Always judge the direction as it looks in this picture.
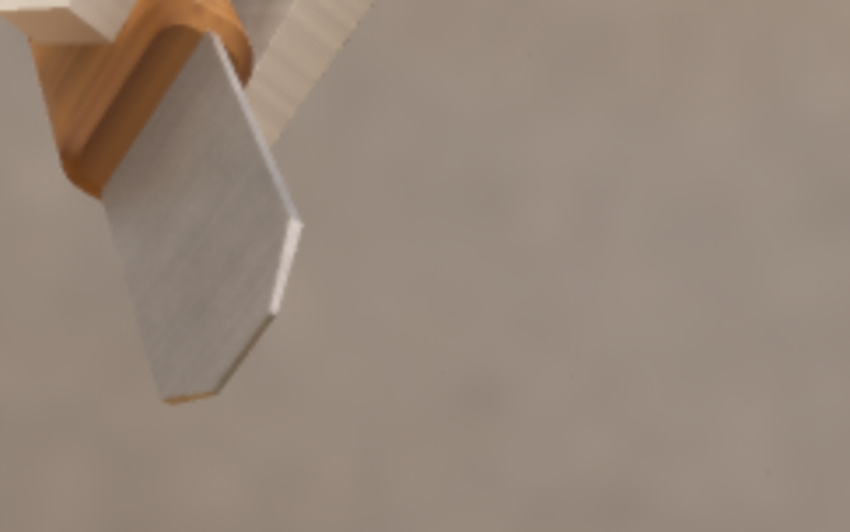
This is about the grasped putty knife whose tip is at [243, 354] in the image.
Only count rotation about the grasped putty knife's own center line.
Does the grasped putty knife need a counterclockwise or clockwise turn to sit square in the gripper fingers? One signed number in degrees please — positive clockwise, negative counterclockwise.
7
